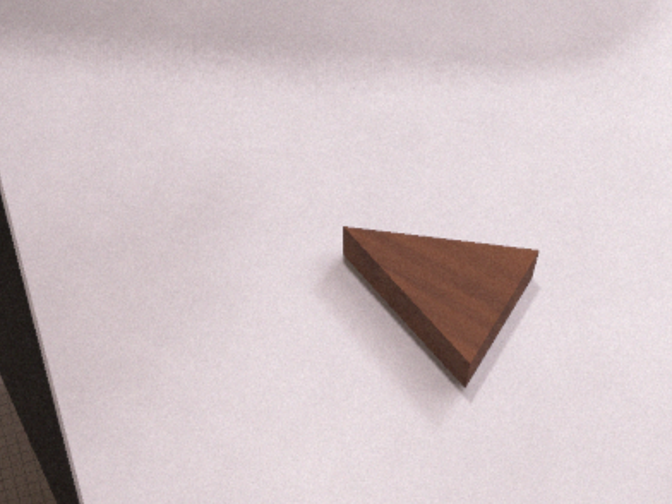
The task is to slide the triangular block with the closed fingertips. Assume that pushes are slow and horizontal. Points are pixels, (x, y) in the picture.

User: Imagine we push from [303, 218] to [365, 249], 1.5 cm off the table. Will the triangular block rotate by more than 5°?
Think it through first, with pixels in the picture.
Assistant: In the picture, it goes mostly right.
The center of mass is at [448, 292].
The push's line passes through the center of mass.
Pushing right, through the center of mass, slides it with almost no turn.
Answer: No
